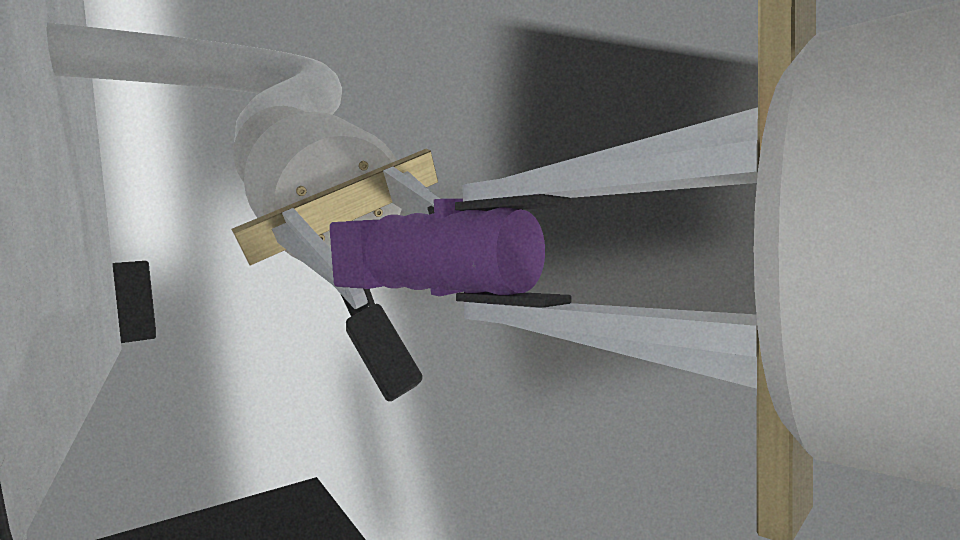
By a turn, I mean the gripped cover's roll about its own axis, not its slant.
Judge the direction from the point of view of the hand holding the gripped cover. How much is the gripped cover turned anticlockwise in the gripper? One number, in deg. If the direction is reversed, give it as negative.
4.4
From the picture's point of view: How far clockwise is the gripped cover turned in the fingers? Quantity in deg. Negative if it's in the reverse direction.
-4.4
